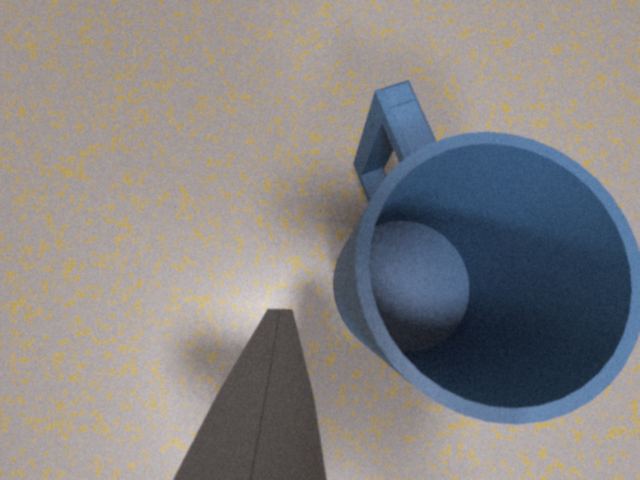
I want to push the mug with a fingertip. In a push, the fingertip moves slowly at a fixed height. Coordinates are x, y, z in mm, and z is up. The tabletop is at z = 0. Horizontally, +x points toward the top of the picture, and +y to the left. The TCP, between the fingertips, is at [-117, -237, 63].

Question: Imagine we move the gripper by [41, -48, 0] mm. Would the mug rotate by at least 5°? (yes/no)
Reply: yes
